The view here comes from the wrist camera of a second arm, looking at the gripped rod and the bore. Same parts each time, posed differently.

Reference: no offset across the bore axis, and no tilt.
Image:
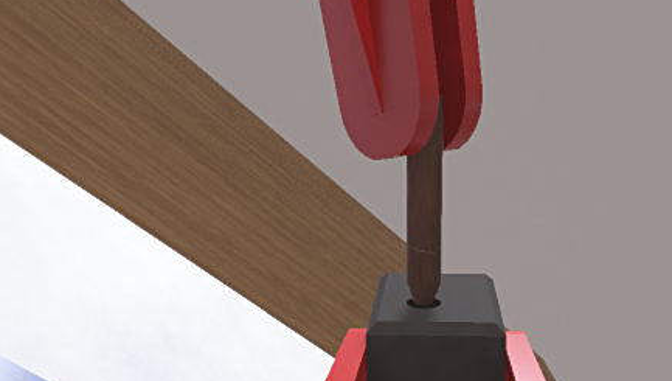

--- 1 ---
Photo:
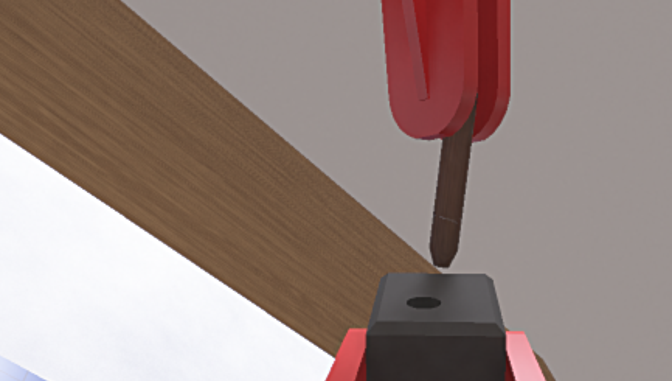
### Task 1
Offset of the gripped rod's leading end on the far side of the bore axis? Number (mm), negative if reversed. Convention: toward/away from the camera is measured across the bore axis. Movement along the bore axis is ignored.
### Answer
22.6

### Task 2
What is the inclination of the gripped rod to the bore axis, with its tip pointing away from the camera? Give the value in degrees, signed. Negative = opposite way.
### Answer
-6.8

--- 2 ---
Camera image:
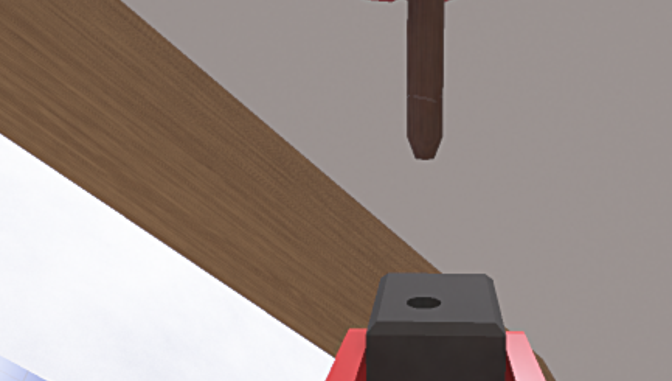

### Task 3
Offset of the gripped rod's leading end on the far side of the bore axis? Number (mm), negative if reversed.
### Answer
0.0

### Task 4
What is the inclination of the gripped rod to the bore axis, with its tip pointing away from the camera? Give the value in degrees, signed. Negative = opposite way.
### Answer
0.0

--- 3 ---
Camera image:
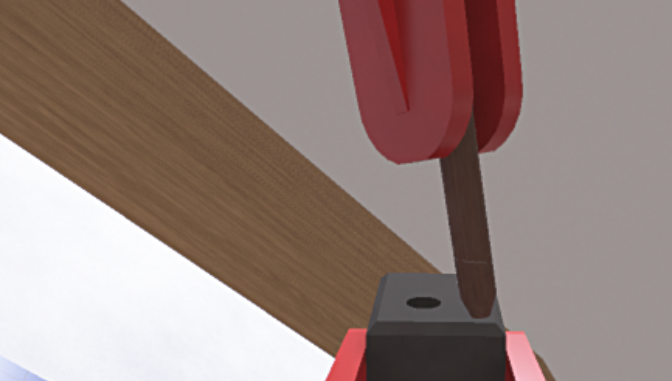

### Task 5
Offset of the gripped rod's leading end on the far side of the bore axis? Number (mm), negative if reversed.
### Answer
-10.9

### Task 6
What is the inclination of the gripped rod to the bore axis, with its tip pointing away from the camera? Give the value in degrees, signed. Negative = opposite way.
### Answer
3.2

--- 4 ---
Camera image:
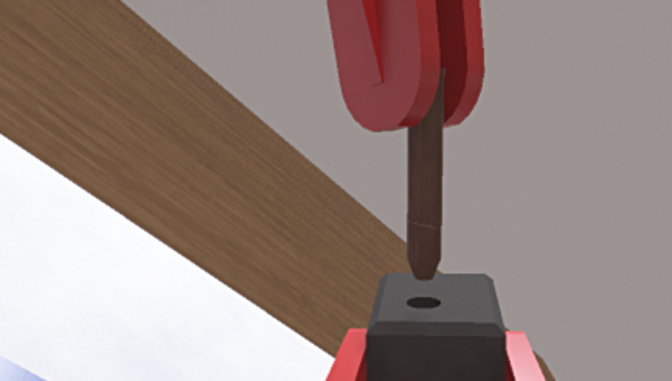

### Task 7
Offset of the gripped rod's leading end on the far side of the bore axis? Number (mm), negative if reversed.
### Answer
0.0

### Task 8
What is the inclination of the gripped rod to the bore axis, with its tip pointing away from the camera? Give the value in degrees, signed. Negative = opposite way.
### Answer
0.1

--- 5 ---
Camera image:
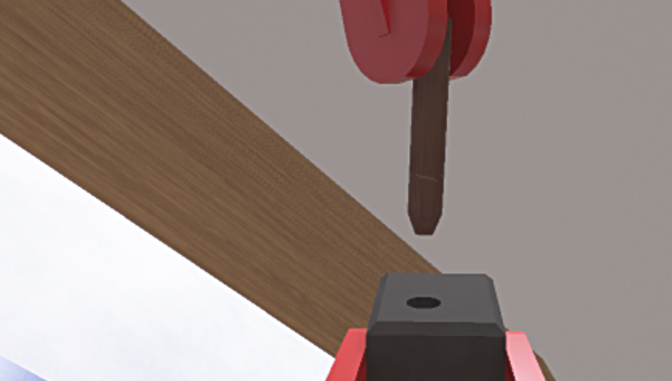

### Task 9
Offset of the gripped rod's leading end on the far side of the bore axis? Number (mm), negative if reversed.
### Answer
0.0

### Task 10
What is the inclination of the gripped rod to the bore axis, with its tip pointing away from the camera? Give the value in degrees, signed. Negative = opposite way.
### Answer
-1.7

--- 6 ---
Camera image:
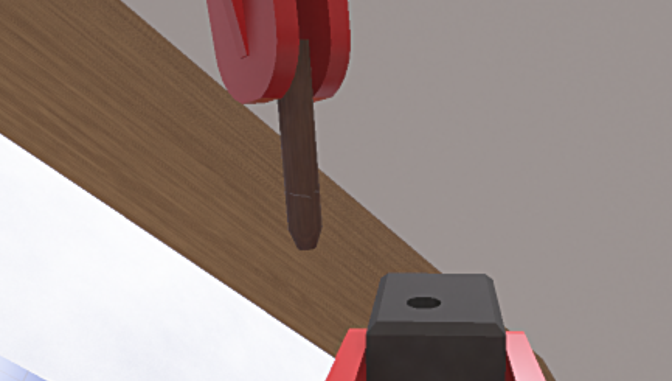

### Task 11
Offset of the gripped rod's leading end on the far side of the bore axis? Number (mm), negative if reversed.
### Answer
5.9

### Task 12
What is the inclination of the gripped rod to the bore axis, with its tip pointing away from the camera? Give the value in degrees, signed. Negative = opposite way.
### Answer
-0.8

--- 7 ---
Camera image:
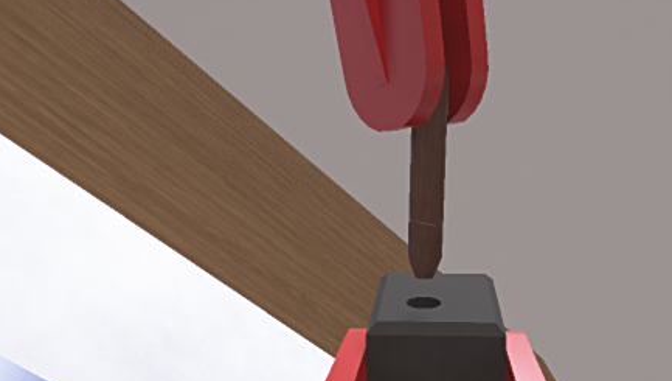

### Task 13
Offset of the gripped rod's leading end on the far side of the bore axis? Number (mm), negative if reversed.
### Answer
-0.1

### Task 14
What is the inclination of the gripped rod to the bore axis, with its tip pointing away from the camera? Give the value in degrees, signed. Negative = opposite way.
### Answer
-2.1
